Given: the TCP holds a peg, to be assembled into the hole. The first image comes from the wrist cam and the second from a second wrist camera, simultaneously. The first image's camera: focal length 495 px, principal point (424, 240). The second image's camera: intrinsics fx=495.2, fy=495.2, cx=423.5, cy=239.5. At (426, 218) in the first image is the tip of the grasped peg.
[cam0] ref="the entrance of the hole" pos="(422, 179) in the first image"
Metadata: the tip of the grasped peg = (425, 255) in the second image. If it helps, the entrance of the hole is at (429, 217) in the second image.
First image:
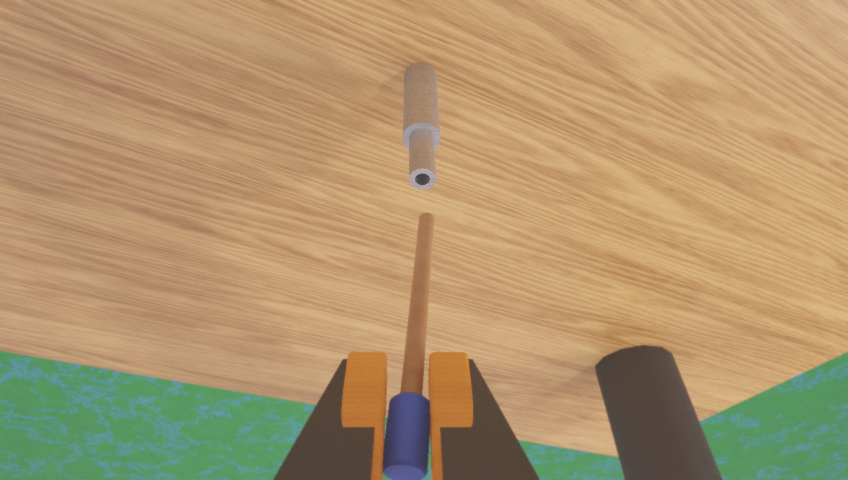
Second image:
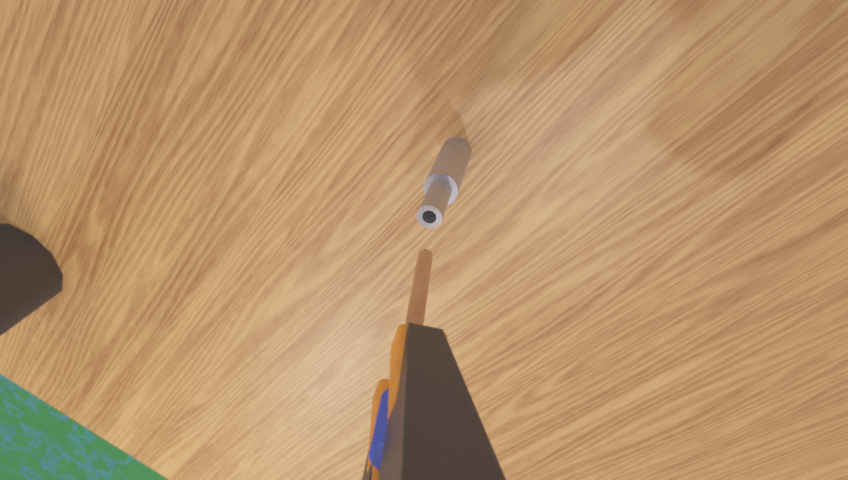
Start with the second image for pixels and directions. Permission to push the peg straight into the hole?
No. Swing the peg's tail end 6° left and 5° farther from the camera, pivoting on its tip. Shift the peg 3.0 mm left and 0.7 mm closer to the camera. Then slide it straight in.
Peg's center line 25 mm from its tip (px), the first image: (420, 290)
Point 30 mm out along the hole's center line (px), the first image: (424, 259)
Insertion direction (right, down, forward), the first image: [-0.02, -0.74, 0.67]
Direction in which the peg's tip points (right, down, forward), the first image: [0.06, -0.66, 0.74]
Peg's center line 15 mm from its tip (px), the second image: (420, 285)
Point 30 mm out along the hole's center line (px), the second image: (406, 272)
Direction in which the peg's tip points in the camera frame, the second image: [0.08, -0.47, 0.88]
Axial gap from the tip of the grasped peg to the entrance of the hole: 18.6 mm
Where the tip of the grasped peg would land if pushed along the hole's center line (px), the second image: (437, 222)
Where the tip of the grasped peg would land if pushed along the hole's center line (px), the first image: (425, 171)
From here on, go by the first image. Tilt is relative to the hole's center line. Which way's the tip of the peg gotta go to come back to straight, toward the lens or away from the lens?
Toward
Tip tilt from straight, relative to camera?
6° away from the camera.
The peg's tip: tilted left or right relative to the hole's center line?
Right
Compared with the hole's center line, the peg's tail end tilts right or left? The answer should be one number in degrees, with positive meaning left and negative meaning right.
4
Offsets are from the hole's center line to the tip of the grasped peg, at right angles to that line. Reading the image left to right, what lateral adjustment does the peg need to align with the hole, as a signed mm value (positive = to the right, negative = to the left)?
-0.9 mm
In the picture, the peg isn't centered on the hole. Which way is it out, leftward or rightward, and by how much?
Rightward, 0.9 mm
